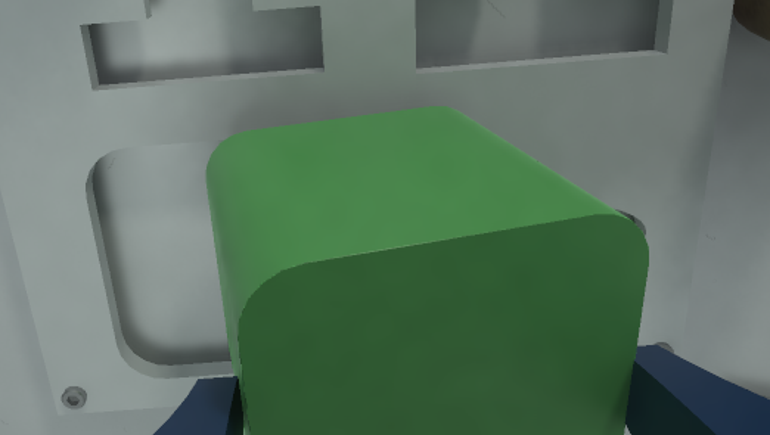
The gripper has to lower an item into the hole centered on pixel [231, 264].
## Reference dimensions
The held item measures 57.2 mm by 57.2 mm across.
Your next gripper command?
Tilt the item's tail end 11 degrees left, pivoting on its leading end. Move the item 26.3 mm left and 9.1 mm farther from the camera. Then slide it straight in.

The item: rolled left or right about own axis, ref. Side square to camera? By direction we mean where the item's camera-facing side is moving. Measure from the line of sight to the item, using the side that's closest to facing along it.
right
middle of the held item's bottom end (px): (348, 244)
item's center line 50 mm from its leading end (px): (439, 394)
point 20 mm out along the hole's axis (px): (223, 311)
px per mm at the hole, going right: 4.3
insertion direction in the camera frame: [-0.02, -0.35, 0.93]
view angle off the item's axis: 31 degrees
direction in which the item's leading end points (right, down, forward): [-0.20, -0.36, 0.91]
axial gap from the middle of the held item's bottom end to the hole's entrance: 7.9 mm
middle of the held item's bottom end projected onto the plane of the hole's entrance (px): (346, 228)
